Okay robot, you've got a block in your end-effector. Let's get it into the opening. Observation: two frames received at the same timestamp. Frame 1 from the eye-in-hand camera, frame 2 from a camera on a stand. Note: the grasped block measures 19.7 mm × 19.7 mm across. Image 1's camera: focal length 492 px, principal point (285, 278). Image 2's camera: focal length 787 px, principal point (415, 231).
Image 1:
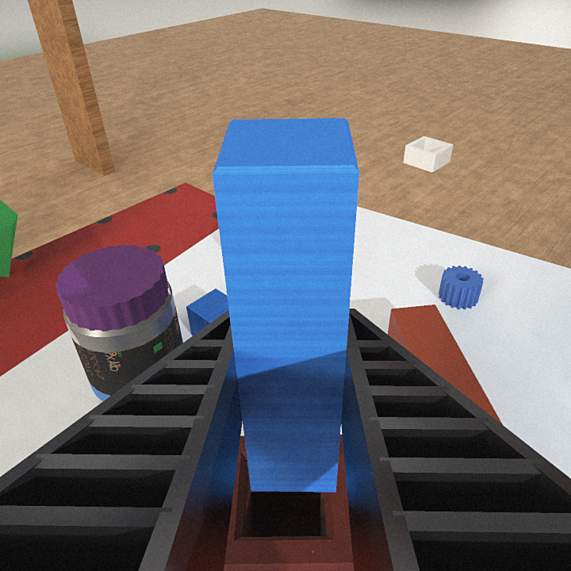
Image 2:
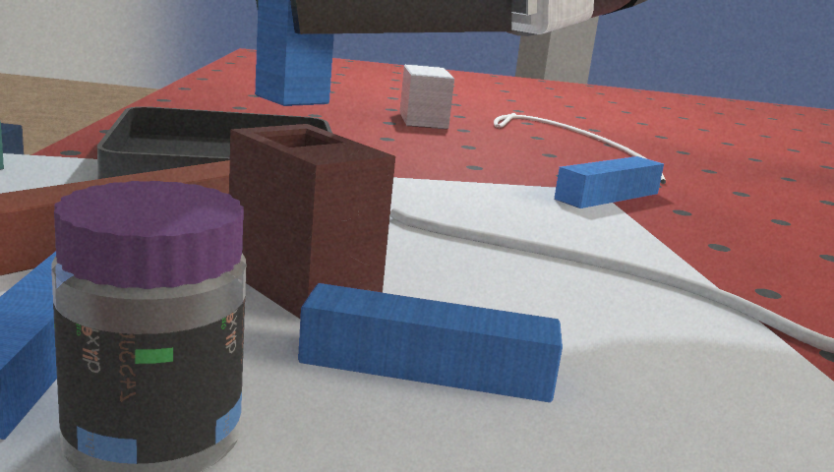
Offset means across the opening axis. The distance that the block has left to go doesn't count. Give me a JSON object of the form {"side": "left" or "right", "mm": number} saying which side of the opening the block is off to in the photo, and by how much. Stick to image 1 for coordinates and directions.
{"side": "right", "mm": 2.8}

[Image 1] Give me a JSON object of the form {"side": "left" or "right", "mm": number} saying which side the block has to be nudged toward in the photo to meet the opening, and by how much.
{"side": "left", "mm": 2.8}

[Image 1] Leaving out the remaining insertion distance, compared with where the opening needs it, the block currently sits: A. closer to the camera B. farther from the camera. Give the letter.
B

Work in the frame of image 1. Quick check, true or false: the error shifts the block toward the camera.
False

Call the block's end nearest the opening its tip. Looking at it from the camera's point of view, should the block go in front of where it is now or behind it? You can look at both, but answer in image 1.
front

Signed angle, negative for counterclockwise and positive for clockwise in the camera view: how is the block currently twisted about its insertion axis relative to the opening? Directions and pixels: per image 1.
2°

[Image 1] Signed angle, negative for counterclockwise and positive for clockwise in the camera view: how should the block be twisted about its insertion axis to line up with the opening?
-2°
